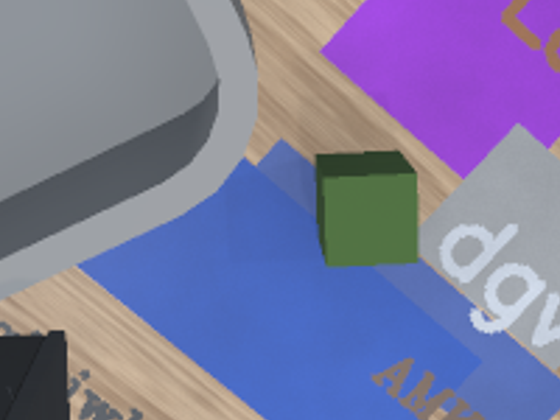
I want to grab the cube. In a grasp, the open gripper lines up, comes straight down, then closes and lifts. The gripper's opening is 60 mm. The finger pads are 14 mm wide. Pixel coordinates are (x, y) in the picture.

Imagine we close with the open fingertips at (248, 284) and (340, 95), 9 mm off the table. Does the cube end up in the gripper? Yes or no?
No
